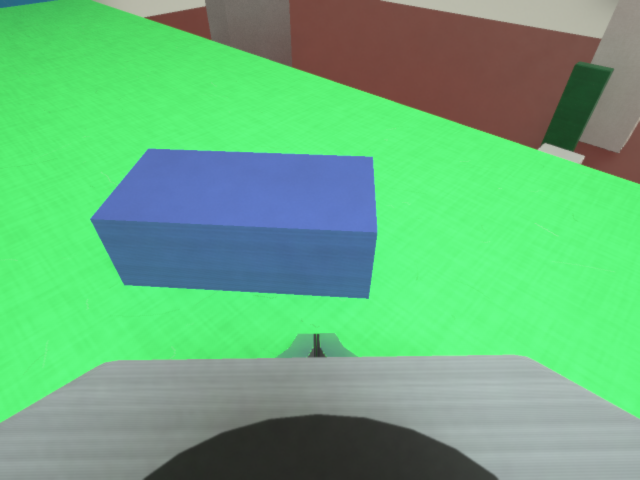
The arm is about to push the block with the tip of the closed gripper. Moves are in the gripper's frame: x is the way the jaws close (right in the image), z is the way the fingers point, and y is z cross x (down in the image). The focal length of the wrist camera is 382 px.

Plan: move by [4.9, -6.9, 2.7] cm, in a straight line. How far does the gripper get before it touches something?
About 4.0 cm

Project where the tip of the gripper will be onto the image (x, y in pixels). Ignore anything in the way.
[415, 189]

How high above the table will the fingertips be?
4.3 cm

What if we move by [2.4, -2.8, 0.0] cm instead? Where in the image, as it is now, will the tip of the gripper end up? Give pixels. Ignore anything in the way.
[373, 280]

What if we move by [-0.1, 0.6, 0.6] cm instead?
[314, 357]

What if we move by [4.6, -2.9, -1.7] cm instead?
[438, 282]

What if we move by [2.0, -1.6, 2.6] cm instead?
[356, 299]

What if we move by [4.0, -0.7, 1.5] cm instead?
[405, 321]

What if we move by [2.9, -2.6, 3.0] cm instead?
[374, 277]
